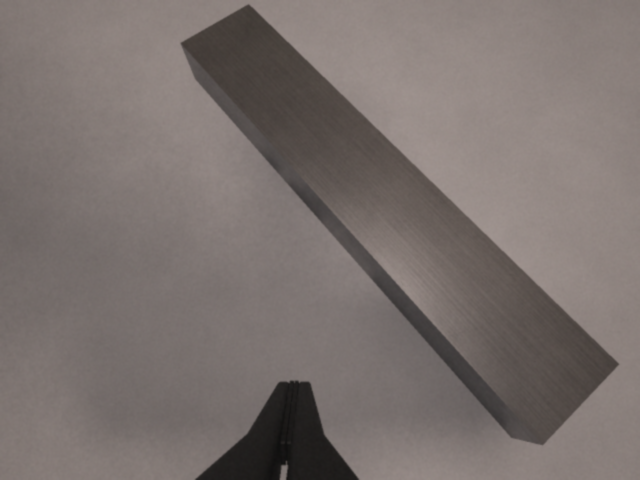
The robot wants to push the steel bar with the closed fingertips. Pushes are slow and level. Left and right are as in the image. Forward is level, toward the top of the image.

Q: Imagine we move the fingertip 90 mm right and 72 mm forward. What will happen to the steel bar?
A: It slides, and turns counterclockwise by about 35° (seen from above).
